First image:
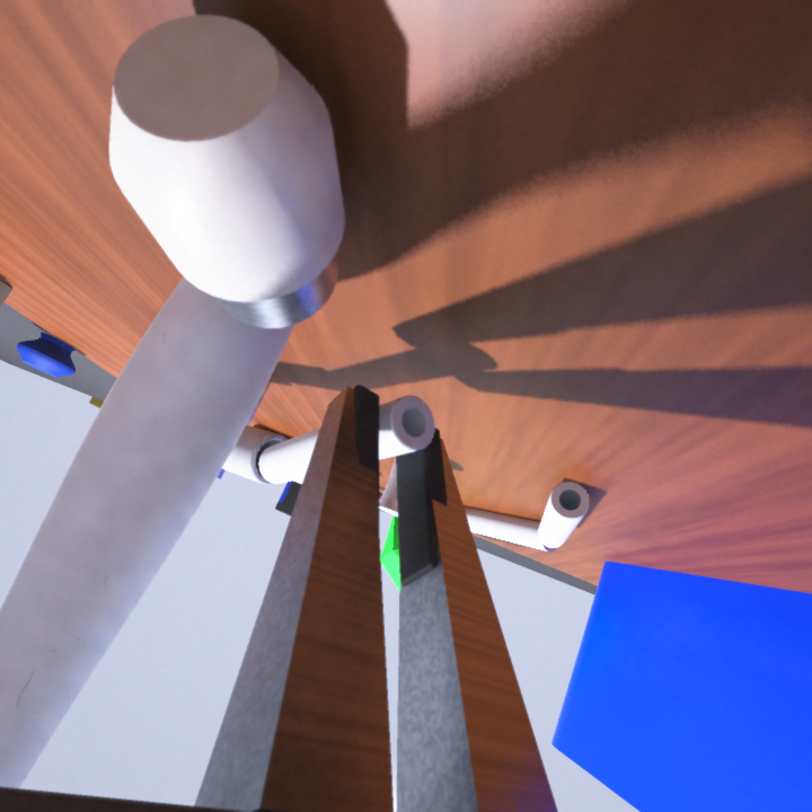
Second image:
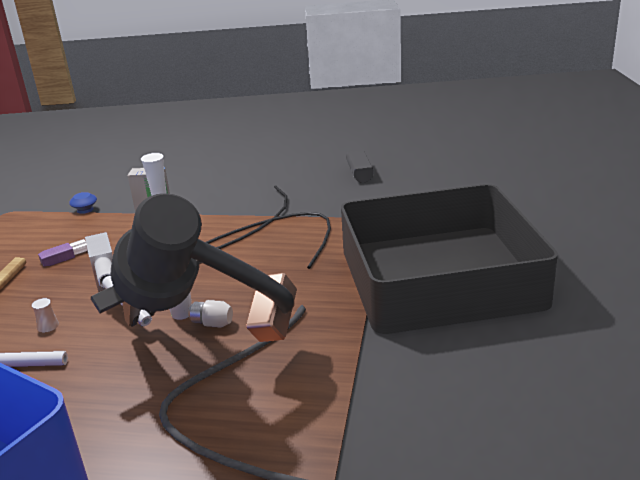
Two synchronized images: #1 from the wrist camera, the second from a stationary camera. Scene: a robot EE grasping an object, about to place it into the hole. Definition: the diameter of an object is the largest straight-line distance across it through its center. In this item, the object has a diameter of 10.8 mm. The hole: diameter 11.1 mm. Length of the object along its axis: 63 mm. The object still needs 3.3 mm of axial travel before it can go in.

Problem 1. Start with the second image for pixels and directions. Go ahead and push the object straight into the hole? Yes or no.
No. Tilt the object's tail end 20 degrees left and 12 degrees toward the camera, pivoting on its tip. Shift the object 0.7 mm left and 1.1 mm away from the camera. Then slide it straight in.
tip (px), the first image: [277, 464]
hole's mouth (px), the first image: [273, 459]
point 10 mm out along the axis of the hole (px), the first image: [295, 466]
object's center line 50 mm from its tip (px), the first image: [377, 433]
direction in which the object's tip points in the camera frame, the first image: [-0.60, 0.21, 0.77]
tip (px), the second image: [108, 281]
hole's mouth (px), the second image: [107, 280]
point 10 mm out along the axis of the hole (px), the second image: [108, 286]
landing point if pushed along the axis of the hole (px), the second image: [107, 279]
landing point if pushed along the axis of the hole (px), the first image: [270, 461]
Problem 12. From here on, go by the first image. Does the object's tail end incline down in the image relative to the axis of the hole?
no
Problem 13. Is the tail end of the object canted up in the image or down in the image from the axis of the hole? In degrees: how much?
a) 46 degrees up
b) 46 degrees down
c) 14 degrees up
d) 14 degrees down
c
